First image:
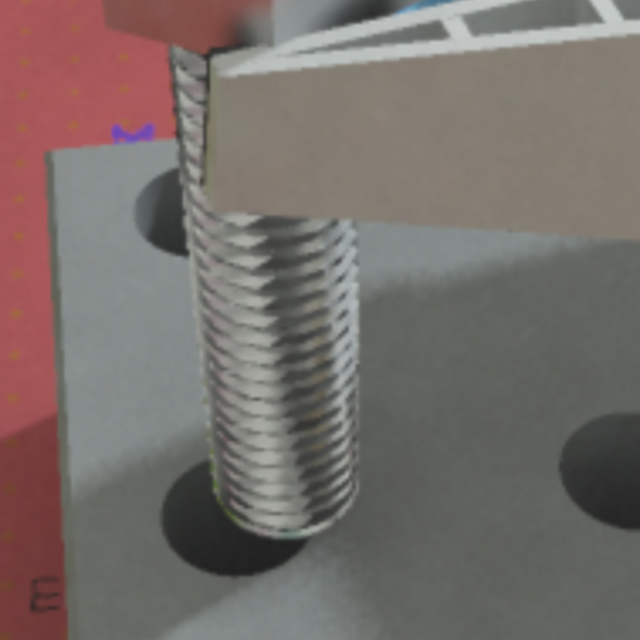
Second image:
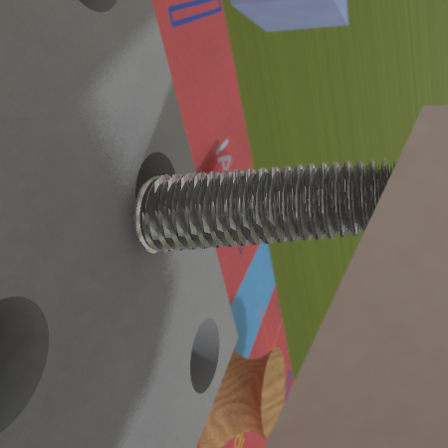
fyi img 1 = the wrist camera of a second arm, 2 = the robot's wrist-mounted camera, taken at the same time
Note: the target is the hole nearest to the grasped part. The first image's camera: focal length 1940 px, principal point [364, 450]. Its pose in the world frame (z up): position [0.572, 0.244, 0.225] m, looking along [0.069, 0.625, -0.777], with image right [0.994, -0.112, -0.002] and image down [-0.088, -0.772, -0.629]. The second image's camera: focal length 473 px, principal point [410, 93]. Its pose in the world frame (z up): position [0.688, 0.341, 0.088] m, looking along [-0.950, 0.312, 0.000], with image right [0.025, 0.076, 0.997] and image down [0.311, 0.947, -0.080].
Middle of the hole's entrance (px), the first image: [238, 513]
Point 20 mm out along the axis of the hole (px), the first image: [230, 418]
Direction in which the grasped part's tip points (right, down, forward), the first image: [0.00, 0.63, 0.77]
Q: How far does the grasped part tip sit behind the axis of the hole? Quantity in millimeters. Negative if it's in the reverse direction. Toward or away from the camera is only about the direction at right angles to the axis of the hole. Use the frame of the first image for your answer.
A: 3
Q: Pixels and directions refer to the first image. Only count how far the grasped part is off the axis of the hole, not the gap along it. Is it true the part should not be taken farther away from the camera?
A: Yes
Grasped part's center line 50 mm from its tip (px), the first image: [271, 215]
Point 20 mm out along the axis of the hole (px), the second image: [231, 184]
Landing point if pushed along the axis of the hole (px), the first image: [287, 491]
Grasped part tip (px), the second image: [153, 213]
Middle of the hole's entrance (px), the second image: [157, 190]
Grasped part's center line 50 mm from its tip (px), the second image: [345, 198]
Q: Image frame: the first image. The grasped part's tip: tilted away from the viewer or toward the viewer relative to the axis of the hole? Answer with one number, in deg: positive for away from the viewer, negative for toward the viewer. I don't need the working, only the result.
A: -0.3
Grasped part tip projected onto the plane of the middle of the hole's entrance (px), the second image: [148, 214]
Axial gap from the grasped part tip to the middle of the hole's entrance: 1 mm
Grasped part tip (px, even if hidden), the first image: [287, 484]
